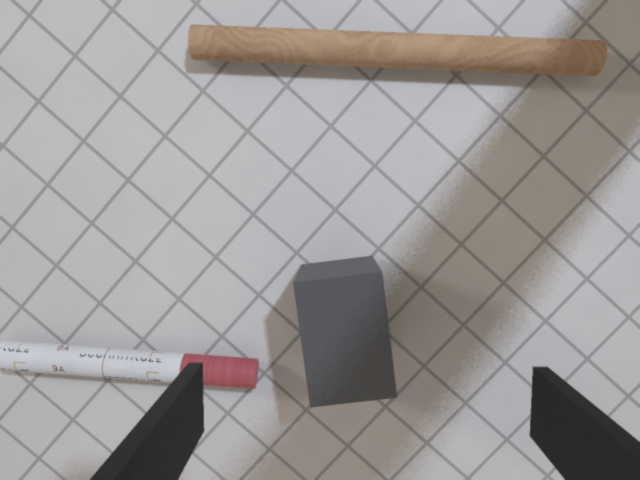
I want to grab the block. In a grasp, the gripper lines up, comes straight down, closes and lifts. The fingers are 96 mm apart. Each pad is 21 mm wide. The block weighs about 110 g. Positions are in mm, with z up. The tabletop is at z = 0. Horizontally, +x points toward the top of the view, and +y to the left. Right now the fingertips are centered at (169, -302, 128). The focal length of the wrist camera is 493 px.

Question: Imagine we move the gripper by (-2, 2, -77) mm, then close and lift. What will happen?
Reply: It's held firmly, and lifts cleanly.

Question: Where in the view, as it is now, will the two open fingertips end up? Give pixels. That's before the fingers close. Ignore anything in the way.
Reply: (242, 331) and (456, 333)

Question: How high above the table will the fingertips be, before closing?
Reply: 51 mm
